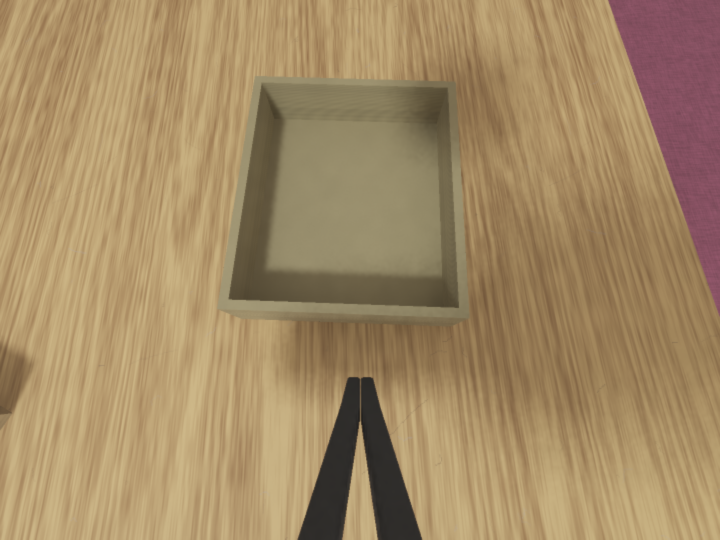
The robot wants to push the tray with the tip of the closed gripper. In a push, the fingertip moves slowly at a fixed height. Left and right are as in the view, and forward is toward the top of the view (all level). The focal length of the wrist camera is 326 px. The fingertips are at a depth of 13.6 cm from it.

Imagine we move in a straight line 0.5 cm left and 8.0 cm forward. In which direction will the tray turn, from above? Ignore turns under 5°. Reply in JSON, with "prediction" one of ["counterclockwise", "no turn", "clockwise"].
{"prediction": "no turn"}

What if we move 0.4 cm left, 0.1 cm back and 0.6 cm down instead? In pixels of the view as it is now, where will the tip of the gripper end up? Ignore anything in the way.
(351, 389)
